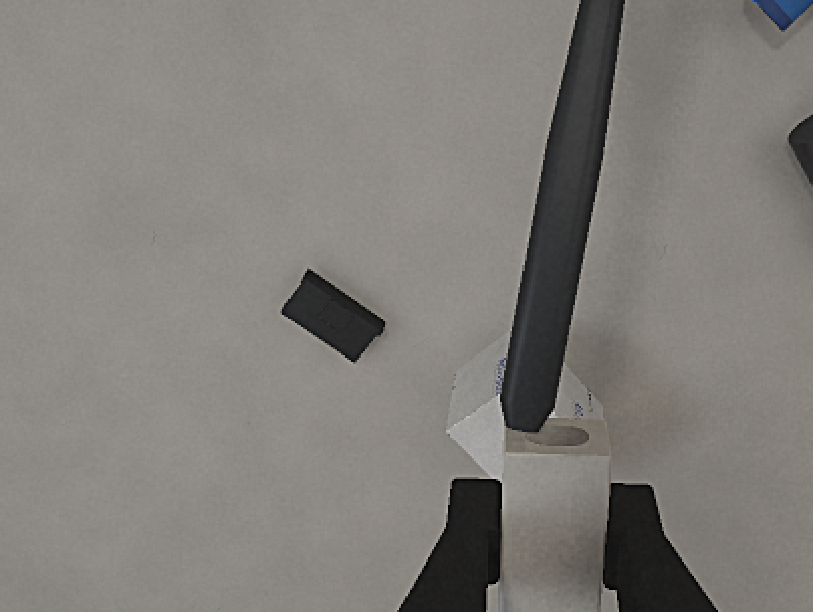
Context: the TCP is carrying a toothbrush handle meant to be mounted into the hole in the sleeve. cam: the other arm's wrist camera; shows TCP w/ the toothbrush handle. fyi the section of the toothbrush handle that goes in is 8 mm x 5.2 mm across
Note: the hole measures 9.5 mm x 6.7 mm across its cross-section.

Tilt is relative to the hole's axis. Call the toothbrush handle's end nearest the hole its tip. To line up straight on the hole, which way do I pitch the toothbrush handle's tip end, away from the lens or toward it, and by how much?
Away from the lens, 12°
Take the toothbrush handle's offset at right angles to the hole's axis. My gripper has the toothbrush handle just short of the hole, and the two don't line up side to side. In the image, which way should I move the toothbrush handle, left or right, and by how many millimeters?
Right, 5.1 mm
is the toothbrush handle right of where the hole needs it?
no
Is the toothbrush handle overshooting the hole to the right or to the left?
left
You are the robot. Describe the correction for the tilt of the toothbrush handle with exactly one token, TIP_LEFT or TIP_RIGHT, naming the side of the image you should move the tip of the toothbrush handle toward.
TIP_RIGHT
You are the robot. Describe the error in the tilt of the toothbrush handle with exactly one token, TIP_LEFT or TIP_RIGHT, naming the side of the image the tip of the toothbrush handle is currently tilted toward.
TIP_LEFT
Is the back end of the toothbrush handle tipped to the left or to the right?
right
